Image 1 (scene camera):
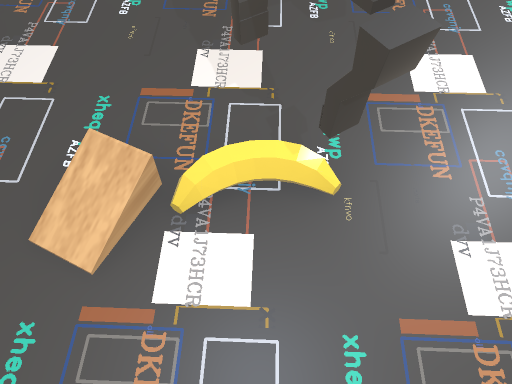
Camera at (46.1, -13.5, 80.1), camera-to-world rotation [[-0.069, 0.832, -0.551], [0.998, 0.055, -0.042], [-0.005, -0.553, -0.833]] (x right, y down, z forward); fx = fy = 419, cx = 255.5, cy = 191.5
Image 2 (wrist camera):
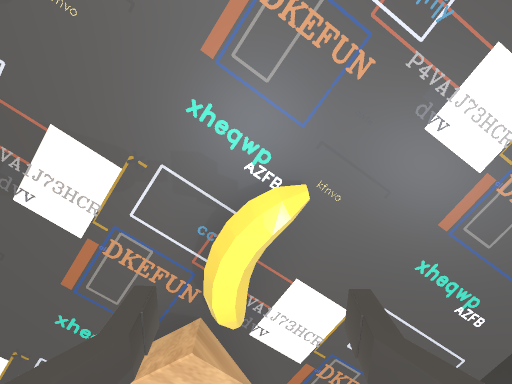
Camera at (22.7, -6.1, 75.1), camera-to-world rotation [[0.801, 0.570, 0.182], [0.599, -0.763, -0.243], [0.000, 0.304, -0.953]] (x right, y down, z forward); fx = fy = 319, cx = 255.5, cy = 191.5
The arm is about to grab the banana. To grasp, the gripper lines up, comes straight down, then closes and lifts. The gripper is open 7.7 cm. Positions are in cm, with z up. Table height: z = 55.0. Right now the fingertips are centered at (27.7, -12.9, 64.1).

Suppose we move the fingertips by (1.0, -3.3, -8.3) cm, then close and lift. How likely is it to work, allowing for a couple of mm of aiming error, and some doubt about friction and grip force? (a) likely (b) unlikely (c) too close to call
a

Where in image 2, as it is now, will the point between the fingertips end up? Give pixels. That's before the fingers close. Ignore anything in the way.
(236, 268)

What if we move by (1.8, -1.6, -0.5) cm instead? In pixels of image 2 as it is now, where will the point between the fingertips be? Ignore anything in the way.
(262, 343)

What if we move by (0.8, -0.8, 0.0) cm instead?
(256, 330)

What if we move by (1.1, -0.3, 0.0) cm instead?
(268, 325)

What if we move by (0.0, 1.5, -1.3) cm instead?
(272, 265)

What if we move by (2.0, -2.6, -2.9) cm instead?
(253, 323)

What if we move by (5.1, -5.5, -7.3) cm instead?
(264, 329)

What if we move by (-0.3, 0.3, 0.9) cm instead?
(251, 313)
